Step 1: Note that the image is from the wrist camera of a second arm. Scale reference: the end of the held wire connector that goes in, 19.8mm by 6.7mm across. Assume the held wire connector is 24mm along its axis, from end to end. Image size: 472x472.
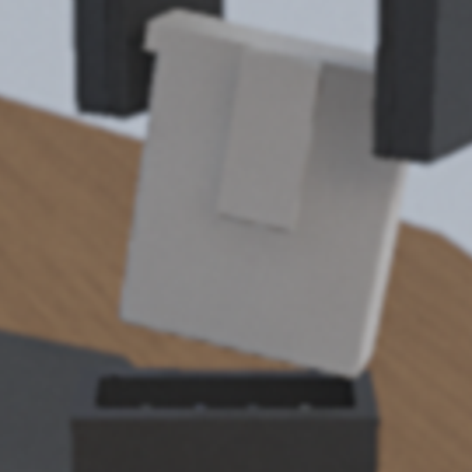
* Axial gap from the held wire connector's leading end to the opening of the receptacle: 2.8 mm
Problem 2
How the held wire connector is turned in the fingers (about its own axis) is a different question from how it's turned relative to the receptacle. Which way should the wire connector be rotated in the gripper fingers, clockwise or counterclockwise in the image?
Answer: Clockwise
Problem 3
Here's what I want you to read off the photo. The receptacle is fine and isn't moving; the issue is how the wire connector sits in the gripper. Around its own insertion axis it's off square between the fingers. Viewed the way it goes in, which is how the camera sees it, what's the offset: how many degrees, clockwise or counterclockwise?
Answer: 17 degrees counterclockwise
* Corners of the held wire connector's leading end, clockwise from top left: (116, 321), (141, 299), (371, 355), (355, 381)
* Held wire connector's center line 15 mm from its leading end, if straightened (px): (246, 155)
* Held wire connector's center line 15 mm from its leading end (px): (277, 158)
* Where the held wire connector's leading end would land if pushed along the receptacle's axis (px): (245, 371)
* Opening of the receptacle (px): (225, 391)
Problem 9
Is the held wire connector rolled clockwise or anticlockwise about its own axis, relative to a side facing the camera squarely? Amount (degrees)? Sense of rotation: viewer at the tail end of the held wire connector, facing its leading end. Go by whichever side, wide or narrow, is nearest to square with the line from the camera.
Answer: 11° clockwise
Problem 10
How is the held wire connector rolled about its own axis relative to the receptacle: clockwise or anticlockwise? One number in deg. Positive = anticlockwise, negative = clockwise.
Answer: -15
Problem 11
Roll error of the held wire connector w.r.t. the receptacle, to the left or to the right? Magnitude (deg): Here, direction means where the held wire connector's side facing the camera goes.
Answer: 15° left
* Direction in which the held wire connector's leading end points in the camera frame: [-0.17, 0.90, 0.40]
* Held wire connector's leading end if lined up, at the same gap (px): (225, 358)
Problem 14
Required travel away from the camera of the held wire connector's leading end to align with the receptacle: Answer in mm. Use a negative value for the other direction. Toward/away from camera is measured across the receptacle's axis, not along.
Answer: -4.6
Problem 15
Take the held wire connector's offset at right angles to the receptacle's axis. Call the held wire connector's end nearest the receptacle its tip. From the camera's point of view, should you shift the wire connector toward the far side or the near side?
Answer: The near side
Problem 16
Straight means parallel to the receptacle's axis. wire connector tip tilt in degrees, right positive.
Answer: -9
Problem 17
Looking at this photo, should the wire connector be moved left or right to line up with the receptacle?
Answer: It should be moved left.
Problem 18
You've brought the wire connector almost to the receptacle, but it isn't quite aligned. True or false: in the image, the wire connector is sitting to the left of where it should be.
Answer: False
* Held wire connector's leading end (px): (245, 338)
